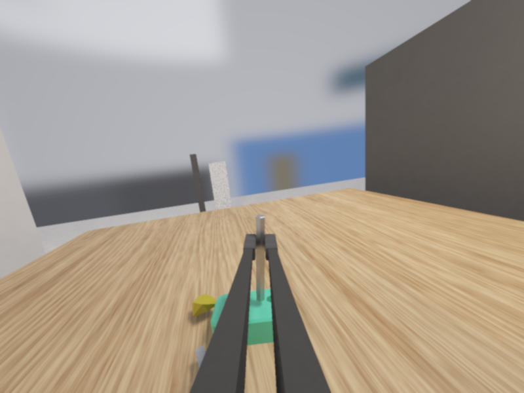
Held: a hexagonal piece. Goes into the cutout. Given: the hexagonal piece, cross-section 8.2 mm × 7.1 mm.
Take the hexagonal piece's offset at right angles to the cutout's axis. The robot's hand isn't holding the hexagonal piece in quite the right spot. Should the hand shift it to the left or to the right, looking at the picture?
It should shift it to the right.
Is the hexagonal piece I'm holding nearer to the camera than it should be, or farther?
It's nearer than it should be.
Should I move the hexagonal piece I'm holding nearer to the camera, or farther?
I should move it farther.
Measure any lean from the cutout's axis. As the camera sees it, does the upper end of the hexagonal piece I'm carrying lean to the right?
Yes
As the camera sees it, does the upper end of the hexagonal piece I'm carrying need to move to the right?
No
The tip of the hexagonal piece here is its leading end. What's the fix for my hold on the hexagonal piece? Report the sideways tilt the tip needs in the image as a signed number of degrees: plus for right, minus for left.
6°
